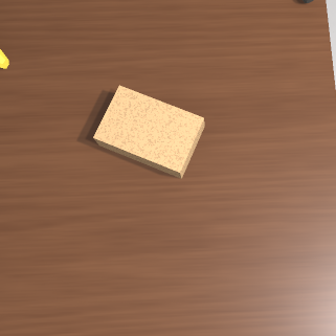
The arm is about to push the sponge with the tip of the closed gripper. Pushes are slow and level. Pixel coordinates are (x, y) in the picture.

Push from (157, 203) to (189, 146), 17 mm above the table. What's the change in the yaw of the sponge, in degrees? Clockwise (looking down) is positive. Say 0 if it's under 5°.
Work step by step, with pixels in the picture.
In the picture, it goes mostly up.
The center of mass is at (150, 132).
The push's line passes right of the center of mass.
Pushing up, right of the center of mass, turns it counterclockwise.
Answer: -36
